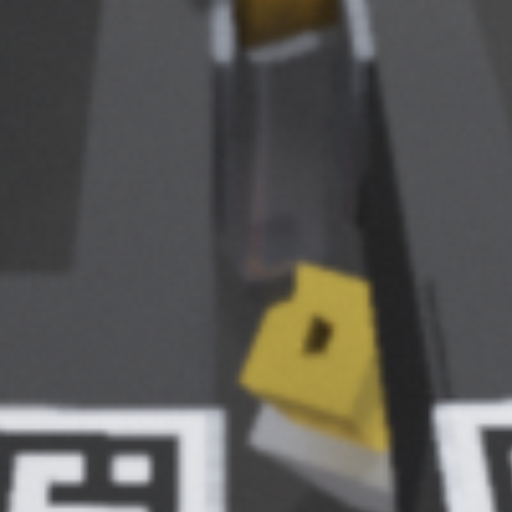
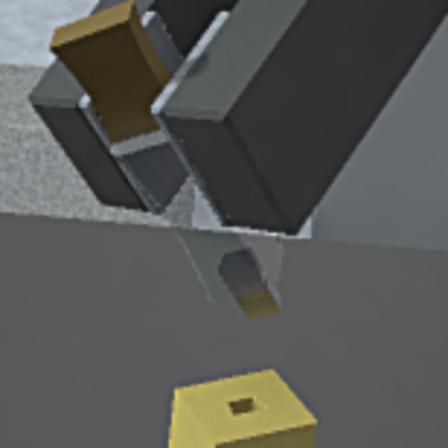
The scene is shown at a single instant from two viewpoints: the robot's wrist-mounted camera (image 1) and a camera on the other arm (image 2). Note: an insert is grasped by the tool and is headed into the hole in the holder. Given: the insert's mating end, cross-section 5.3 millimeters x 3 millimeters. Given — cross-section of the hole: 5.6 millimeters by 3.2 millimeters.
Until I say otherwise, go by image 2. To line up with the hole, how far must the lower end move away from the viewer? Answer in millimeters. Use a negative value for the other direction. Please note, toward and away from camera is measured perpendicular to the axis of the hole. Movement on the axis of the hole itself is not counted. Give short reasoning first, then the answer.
Image 2: lower end at x=266, y=307, hole at x=245, y=405
Image 1: lower end at x=273, y=297, hole at x=317, y=337
Let g be the gap along the axis, d the offset away from image 2's camera, and s the offset to the right in image 2
s ≈ 0.9 mm
In image 2 it looks 14.3 mm out along the axis: 0.81 g + 0.59 d = 14.3
In image 1 it looks 6.7 mm out along the axis: 0.3 g - 0.95 d + 0.03 s = 6.7
Solving: g = 18.5 mm, d = -1.2 mm
Final answer: +1.2
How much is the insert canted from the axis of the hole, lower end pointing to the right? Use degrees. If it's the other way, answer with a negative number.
+29
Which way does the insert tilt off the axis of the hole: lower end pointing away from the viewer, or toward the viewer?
away
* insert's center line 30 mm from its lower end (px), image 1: x=282, y=84
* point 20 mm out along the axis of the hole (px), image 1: x=283, y=298
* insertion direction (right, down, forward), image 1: [0.27, 0.48, 0.84]
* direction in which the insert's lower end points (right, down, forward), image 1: [0.00, 0.87, 0.50]
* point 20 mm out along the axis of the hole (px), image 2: x=263, y=293
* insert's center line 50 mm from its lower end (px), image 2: x=101, y=41
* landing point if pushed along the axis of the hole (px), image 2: x=250, y=411
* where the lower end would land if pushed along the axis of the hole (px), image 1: x=305, y=334
